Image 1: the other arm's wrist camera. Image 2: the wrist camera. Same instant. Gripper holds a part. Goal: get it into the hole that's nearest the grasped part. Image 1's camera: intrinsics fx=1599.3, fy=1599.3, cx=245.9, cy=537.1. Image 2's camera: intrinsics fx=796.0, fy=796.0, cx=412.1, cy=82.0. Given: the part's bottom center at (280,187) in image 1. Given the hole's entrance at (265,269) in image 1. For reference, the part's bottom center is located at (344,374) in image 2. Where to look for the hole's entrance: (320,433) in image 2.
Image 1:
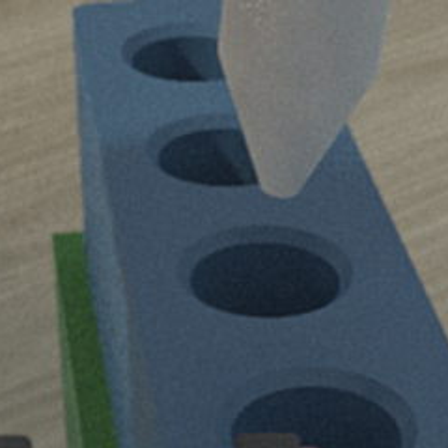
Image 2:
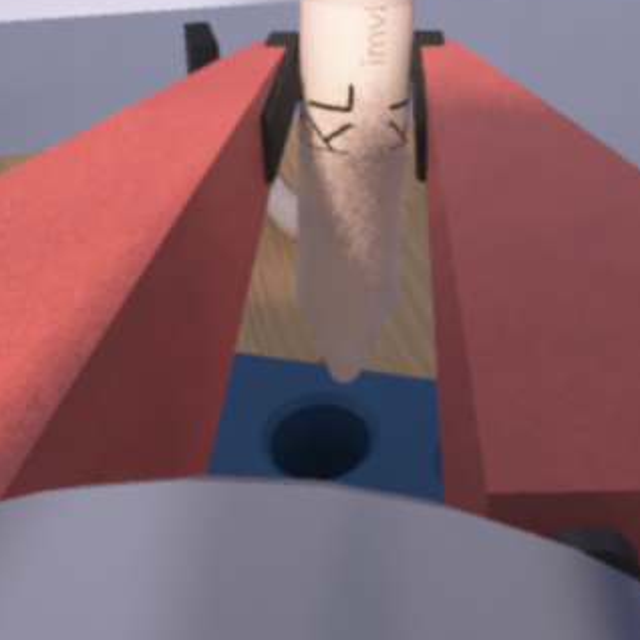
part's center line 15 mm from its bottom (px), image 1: (293,91)
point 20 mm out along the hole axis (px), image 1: (268,151)
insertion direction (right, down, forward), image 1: [-0.02, 0.76, 0.65]
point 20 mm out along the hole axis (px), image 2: (318,362)
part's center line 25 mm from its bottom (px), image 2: (348,272)
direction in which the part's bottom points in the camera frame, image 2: [-0.05, 0.97, 0.25]
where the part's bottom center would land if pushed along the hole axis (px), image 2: (345,435)
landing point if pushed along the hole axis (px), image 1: (276,289)
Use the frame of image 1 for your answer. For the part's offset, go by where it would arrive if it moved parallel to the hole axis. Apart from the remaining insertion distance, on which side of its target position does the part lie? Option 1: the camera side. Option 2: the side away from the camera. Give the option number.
1
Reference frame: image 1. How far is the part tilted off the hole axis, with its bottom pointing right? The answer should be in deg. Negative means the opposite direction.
-5
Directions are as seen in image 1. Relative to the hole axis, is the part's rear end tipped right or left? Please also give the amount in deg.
5° right
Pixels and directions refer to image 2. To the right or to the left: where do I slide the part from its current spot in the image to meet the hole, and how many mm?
To the left, 6 mm
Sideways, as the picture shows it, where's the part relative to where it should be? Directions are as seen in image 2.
Too far right
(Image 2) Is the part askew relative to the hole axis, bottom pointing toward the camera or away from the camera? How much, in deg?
5° toward
